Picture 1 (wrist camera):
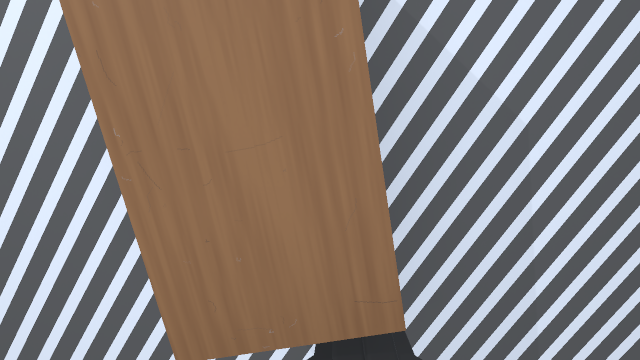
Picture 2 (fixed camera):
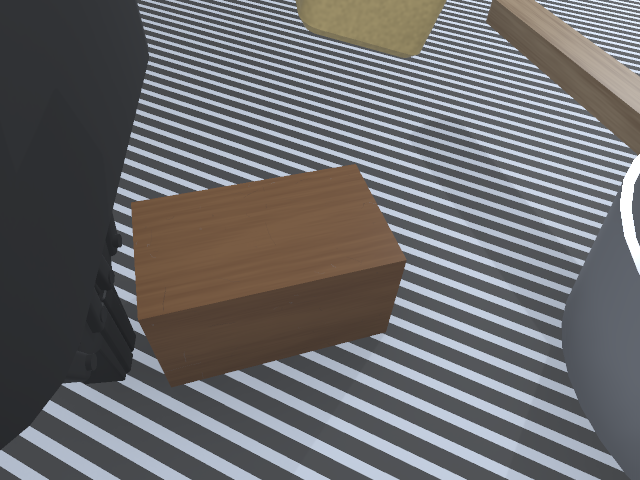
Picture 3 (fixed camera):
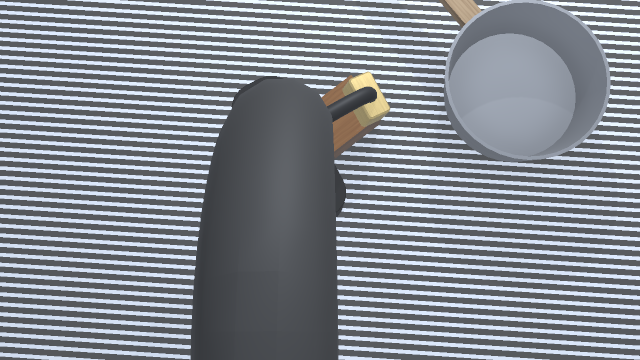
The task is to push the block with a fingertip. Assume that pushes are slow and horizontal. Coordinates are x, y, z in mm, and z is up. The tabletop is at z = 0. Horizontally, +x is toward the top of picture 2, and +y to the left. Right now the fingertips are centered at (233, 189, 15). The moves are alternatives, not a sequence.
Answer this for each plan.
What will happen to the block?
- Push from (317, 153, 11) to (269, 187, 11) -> It slides, and turns counterclockwise by about 25° (seen from above).
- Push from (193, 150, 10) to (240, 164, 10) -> It slides, and turns clockwise by about 35° (seen from above).
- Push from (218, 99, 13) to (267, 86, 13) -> It slides, and turns counterclockwise by about 35° (seen from above).
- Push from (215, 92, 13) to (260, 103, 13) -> It slides, and turns counterclockwise by about 35° (seen from above).
